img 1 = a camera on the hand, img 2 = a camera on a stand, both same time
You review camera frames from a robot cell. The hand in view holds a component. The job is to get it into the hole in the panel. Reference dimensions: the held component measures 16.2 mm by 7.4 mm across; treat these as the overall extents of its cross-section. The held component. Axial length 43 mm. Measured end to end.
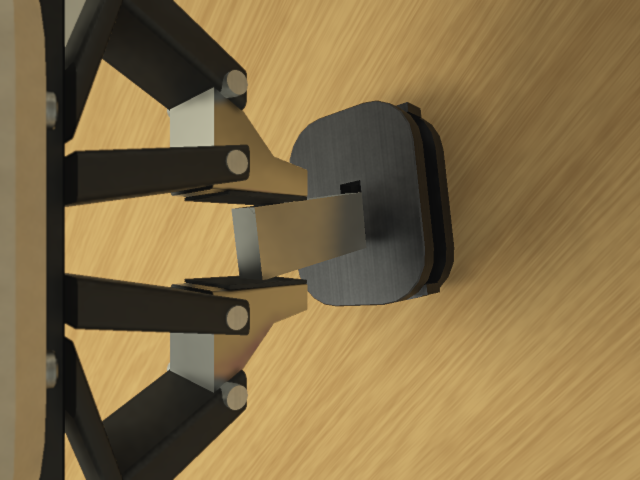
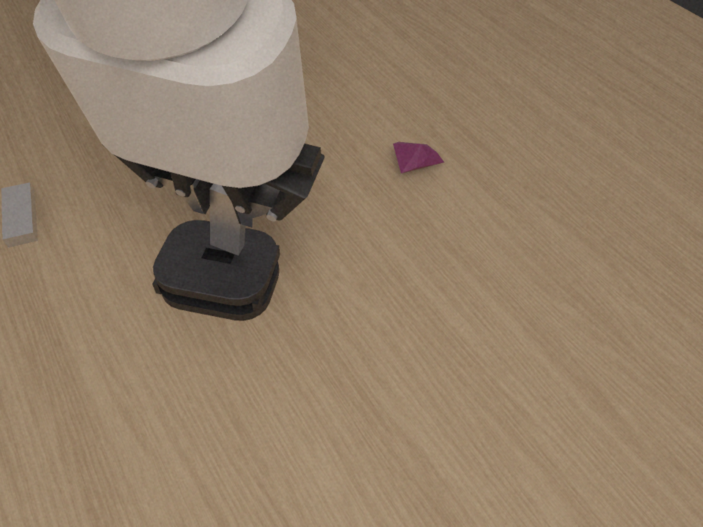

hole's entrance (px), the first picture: [352, 208]
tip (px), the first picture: [353, 220]
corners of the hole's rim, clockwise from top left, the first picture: [339, 184], [360, 179], [365, 233], [344, 236]
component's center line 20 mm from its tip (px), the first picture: [311, 229]
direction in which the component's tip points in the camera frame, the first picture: [0.60, -0.15, 0.78]
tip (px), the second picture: [227, 245]
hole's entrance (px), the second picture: [218, 255]
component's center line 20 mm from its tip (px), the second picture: [228, 221]
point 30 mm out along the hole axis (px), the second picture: [209, 218]
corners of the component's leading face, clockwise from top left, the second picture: [216, 234], [244, 245], [238, 255], [210, 244]
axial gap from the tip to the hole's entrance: 5.7 mm
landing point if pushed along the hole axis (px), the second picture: [228, 251]
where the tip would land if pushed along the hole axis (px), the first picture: [364, 221]

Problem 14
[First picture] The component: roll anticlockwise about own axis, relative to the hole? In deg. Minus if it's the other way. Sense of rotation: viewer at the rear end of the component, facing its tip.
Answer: -7

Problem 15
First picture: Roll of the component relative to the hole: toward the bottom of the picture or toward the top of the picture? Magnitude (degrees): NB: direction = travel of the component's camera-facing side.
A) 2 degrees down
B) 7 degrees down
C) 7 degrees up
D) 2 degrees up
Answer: B

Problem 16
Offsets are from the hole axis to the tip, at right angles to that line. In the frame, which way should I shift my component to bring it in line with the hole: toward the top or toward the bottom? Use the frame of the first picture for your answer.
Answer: top

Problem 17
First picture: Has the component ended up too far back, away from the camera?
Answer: No

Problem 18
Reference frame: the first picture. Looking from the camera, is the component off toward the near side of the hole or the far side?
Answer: Near side

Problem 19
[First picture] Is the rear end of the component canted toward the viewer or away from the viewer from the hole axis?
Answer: toward

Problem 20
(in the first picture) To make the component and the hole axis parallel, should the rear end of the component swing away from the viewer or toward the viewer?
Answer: away

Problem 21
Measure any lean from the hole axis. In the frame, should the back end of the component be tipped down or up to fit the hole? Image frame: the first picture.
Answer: up

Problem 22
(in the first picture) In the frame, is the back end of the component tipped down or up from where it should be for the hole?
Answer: down

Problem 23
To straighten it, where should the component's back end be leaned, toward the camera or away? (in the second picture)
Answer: It should be leaned away from the camera.

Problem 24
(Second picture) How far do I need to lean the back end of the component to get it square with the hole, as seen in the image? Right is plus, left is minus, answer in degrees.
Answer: -8°

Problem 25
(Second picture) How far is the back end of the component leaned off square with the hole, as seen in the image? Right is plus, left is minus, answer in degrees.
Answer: 8°
